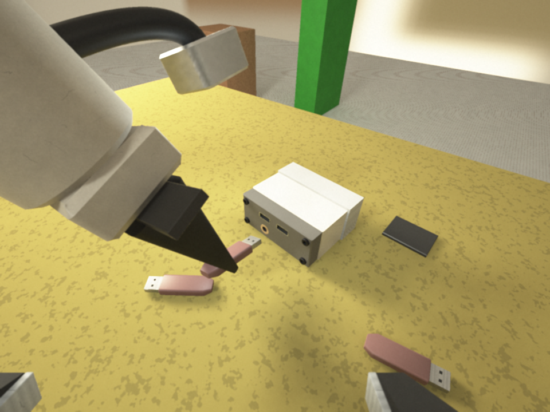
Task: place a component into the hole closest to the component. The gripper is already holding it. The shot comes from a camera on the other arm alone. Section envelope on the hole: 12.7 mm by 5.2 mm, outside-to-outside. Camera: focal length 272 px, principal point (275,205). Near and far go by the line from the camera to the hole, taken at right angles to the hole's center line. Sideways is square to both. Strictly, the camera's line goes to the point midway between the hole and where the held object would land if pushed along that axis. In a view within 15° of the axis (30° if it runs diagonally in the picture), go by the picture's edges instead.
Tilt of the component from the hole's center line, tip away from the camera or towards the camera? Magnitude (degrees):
Away, 7°

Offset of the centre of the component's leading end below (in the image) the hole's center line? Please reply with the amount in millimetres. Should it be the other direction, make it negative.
-6.5

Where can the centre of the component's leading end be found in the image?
(256,239)

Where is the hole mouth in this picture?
(282,229)

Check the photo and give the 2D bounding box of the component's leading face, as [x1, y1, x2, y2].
[250, 235, 262, 243]

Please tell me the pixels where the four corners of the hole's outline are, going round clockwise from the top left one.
(277,224), (287,231), (287,235), (276,228)

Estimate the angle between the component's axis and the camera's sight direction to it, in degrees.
56°

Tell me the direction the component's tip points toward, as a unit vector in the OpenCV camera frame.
[0.65, -0.38, 0.66]

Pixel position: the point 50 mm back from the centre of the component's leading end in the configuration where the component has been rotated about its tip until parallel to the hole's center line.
(205,275)

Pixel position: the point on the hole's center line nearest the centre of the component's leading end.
(262,244)

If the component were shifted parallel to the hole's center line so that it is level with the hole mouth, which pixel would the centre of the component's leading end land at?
(276,224)
